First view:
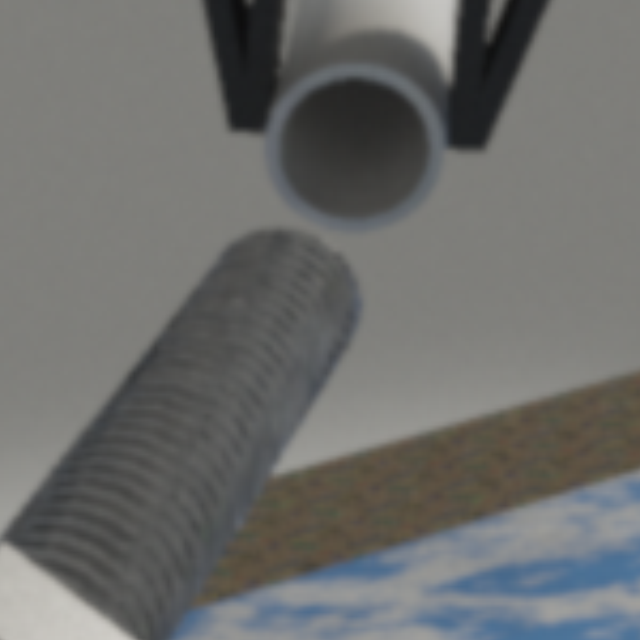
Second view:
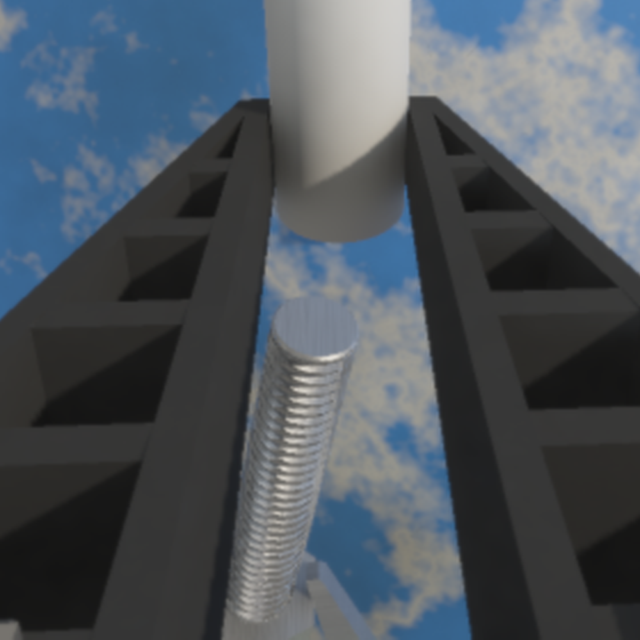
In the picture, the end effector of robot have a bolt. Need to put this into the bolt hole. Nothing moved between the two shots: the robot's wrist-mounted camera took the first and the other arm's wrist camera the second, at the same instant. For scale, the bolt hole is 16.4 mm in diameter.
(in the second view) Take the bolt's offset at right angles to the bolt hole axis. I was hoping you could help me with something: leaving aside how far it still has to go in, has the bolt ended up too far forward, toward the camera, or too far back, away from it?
back
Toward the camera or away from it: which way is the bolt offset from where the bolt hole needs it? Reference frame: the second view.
Away
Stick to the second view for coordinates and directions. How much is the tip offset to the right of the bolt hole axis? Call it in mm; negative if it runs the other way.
-4
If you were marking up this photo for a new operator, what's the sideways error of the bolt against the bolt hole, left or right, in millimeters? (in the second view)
Left, 4 mm
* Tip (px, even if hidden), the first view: [286, 297]
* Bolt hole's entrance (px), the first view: [353, 149]
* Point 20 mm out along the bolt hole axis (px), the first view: [343, 218]
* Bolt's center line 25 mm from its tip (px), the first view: [212, 404]
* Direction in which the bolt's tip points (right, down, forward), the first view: [0.38, -0.46, 0.80]
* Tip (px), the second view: [316, 324]
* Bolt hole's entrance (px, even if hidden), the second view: [340, 203]
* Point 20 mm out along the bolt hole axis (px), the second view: [342, 304]
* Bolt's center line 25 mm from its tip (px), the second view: [294, 422]
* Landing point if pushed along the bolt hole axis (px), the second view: [311, 184]
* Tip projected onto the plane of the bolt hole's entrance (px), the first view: [307, 190]
